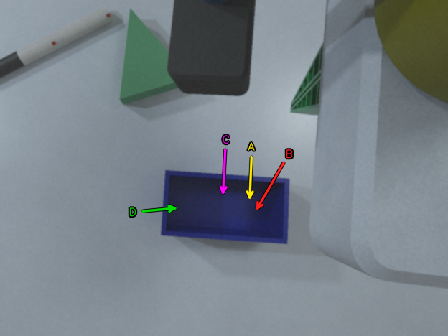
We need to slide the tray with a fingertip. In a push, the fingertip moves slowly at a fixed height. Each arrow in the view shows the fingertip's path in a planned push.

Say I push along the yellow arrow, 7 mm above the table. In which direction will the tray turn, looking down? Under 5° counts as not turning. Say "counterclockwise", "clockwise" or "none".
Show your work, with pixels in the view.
The push goes from (251, 156) to (249, 197).
In the view, it goes mostly down.
The center of mass is at (220, 204).
The push's line passes right of the center of mass.
Pushing down, right of the center of mass, turns it clockwise.
Answer: clockwise
